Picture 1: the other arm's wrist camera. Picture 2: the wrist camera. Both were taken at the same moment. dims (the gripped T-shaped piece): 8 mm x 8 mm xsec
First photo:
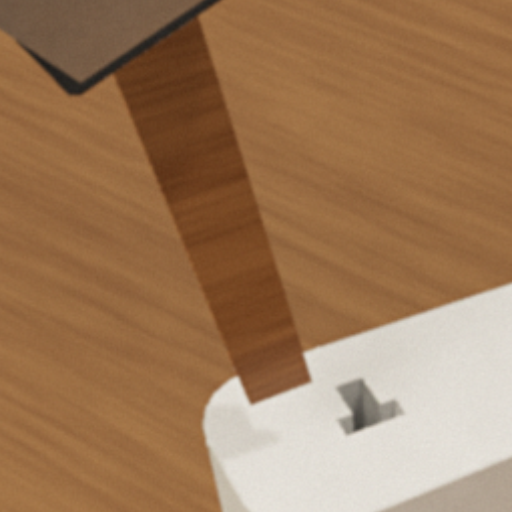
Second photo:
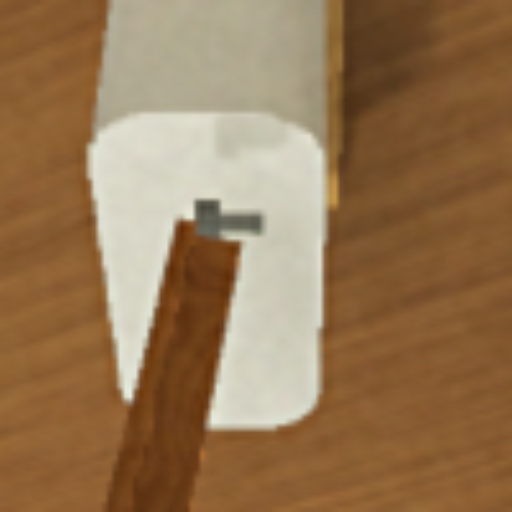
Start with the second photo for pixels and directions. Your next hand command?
Swing the gripped T-shaped piece's back end 5.8 degrees to the right and 8.1 degrees away from the viewer, pivoting on its leading end. Turn it 4.0 degrees anticlockwise, as seen from its back end. Move the gripped T-shaped piece 2.4 mm to the right and 12.4 mm away from the viewer. Then push it straight in.
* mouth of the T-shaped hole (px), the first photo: (362, 402)
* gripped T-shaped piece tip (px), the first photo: (270, 371)
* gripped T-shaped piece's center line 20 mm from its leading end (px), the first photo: (233, 268)
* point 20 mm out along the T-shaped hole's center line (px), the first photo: (355, 298)
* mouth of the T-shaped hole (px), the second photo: (229, 223)
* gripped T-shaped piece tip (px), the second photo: (208, 245)
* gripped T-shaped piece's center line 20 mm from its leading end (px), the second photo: (182, 366)
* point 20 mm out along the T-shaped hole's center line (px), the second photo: (222, 346)
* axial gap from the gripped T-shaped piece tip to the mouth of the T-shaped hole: 13.9 mm
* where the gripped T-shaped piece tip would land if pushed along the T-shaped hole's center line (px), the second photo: (214, 159)
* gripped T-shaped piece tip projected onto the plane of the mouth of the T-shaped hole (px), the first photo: (281, 441)
